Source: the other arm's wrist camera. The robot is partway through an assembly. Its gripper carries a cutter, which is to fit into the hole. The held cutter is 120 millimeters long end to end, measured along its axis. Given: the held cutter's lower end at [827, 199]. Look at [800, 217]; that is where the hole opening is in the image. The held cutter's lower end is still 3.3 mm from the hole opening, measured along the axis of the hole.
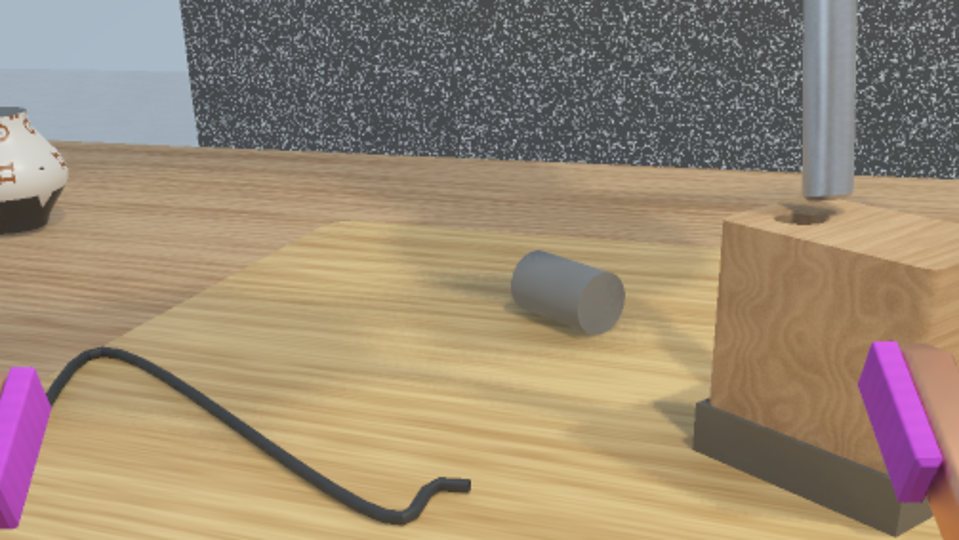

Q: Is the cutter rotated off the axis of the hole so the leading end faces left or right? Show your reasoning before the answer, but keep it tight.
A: Leading end at [827, 199]
30 mm back along its center line: [829, 56]
If it were straight, that would be at [844, 56]
The difference has a component of 14.6 px left
At about 4.92 px/mm, that's 14.6 / 4.92 = 3.0 mm
Its top leans asin(3.0 / 30) = 6° that way, so its leading end points right
So: Right

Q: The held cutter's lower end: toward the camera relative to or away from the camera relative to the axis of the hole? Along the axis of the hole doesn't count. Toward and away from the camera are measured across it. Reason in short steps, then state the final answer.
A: Leading end at [827, 199], hole at [800, 217]
Gap along the axis ≈ 3.3 mm
Pushed straight in, it lands at [825, 213]
Its miss has a component of 4.6 px away from the camera
Scale that way ≈ 1.15 px/mm
Offset = 4.6 / 1.15 = 4.0 mm
So: Away

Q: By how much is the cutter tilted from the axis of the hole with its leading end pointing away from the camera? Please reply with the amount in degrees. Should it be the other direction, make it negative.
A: -10
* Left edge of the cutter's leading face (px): [807, 200]
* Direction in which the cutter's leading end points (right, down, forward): [0.08, 0.96, 0.28]
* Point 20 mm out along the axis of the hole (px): [810, 124]
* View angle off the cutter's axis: 86°
